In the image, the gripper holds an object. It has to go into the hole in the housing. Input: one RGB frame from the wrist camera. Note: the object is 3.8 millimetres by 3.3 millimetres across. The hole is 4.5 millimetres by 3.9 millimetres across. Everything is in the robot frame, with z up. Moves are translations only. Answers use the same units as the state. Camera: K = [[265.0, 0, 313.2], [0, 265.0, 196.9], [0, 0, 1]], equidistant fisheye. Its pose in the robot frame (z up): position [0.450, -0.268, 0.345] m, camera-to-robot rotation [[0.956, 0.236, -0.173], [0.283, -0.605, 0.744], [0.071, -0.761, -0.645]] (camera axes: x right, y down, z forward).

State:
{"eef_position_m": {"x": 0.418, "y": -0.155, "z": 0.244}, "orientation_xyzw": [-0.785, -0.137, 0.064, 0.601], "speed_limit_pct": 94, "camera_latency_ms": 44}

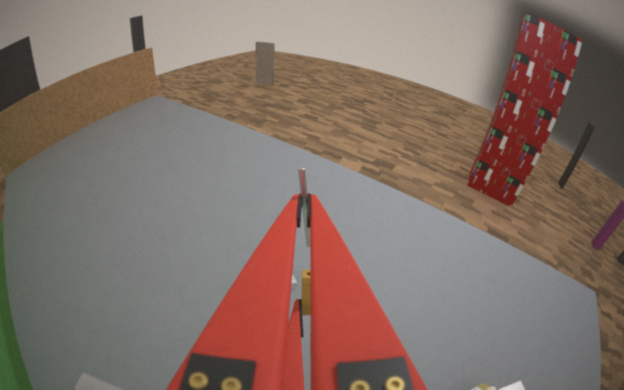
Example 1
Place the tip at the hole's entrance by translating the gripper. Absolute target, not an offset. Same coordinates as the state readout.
{"x": 0.421, "y": -0.160, "z": 0.221}
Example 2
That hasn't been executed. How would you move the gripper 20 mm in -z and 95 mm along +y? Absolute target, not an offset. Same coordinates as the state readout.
{"x": 0.418, "y": -0.060, "z": 0.224}
